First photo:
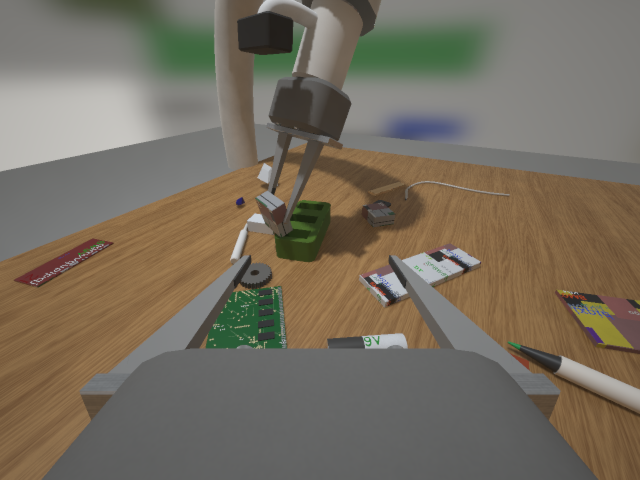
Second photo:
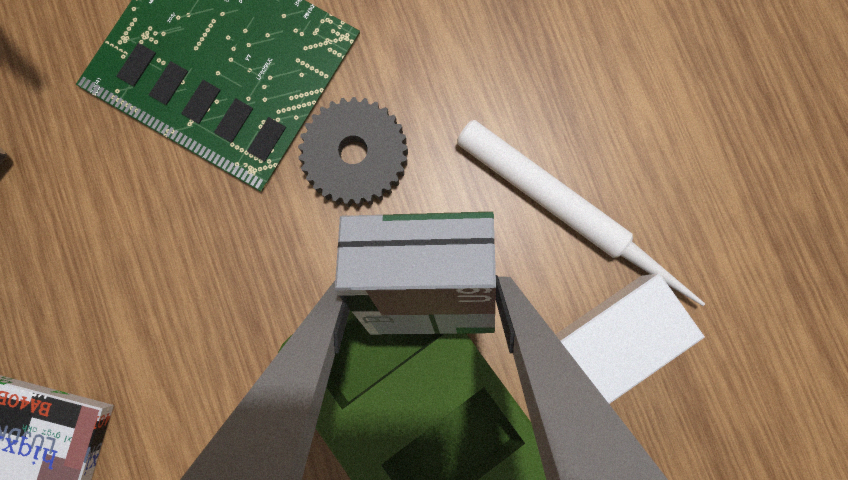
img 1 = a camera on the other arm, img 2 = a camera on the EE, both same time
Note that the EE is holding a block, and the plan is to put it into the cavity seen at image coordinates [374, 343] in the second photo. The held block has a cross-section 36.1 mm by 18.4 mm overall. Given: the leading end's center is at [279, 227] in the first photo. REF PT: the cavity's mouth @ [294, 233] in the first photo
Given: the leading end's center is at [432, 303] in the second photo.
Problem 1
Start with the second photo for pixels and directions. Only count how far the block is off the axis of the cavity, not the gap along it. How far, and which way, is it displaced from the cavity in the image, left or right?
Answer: 17.4 mm right
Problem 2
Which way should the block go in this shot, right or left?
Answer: It should go left.
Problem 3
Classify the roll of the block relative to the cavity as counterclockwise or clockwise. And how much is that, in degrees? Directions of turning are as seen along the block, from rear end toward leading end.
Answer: 36° clockwise
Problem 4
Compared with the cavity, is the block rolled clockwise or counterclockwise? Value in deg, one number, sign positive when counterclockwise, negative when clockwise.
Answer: -36
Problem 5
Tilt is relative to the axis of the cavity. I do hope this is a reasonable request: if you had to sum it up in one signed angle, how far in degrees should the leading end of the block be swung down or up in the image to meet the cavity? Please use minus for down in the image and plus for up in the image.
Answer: +15°
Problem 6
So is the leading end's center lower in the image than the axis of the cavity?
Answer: No
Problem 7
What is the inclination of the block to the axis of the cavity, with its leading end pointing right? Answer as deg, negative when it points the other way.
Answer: 6
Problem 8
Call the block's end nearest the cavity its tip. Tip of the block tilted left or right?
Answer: Right
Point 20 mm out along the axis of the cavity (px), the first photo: [293, 219]
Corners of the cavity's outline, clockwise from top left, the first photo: [283, 227], [311, 230], [307, 239], [277, 235]
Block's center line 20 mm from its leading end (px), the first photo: [274, 215]
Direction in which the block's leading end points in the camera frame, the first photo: [0.13, 0.67, 0.73]
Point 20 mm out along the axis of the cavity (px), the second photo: [368, 347]
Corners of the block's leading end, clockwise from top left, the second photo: [375, 276], [490, 274], [492, 331], [372, 332]
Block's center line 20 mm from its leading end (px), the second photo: [425, 282]
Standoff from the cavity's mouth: 5.2 mm
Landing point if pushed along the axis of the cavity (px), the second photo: [432, 303]
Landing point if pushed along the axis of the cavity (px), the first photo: [279, 230]
